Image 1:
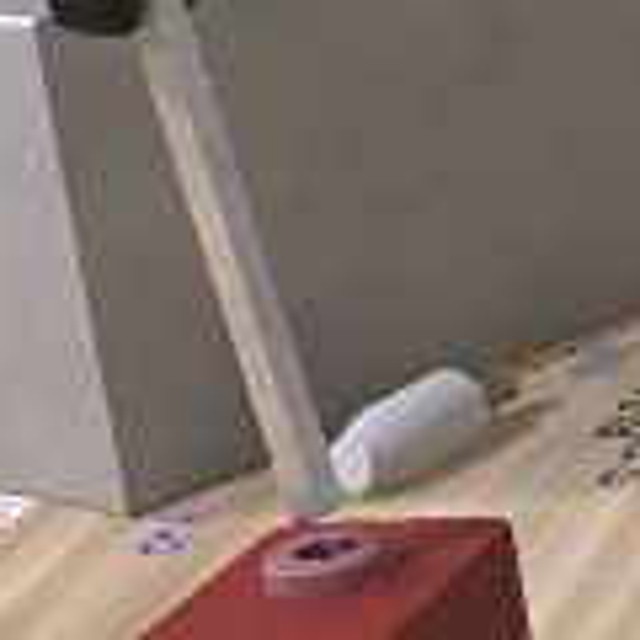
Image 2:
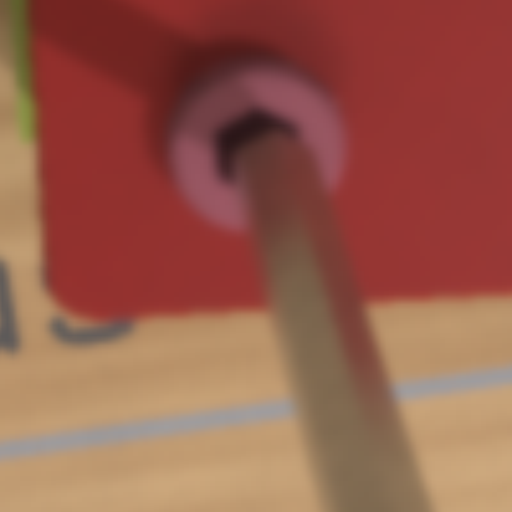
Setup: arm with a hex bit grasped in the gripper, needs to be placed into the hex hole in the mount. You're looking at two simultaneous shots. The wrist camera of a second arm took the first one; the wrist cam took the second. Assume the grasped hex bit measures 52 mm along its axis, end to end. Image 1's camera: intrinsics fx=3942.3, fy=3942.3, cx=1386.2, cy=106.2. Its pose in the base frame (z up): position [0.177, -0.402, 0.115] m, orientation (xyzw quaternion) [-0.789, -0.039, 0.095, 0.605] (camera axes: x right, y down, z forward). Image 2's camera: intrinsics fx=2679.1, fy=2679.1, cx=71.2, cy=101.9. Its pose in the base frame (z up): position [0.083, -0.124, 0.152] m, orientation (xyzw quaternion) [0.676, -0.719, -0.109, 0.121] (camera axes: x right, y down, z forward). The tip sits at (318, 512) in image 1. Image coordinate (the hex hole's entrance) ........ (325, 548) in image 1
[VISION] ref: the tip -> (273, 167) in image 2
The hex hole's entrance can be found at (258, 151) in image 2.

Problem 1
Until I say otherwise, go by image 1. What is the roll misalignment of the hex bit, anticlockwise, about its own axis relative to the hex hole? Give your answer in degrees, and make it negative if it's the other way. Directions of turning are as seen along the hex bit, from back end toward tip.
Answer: -1.8
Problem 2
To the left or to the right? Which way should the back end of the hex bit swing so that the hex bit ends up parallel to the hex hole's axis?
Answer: right
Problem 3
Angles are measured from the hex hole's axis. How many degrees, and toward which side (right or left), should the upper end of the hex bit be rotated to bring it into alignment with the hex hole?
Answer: 7.0° to the right
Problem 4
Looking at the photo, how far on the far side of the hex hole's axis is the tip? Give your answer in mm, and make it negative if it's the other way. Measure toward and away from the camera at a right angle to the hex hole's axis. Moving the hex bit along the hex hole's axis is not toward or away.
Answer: -0.6
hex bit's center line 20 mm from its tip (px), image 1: (241, 272)
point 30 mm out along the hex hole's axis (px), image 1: (258, 180)
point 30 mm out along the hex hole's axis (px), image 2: (321, 381)
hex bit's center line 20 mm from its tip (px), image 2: (331, 360)
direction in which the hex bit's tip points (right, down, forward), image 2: [-0.07, -0.43, 0.90]
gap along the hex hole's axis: 3.2 mm
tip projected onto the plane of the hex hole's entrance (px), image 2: (267, 146)
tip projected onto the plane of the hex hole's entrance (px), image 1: (325, 551)
